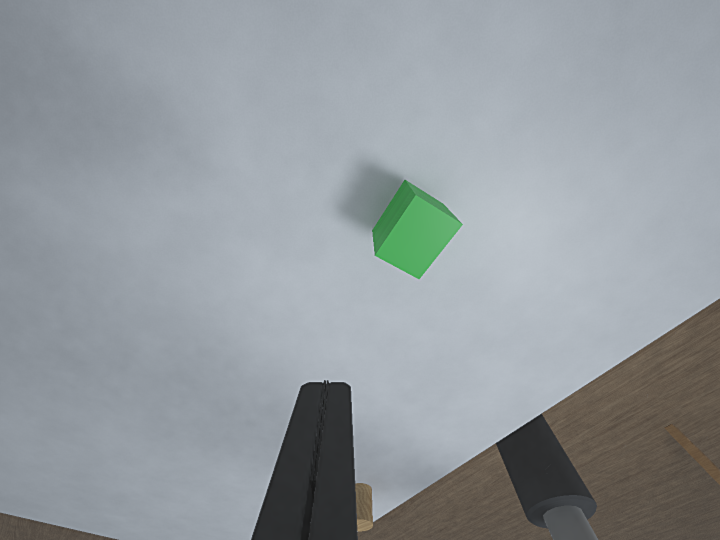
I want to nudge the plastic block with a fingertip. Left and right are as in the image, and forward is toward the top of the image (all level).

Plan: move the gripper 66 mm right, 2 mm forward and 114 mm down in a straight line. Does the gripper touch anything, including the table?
Yes.
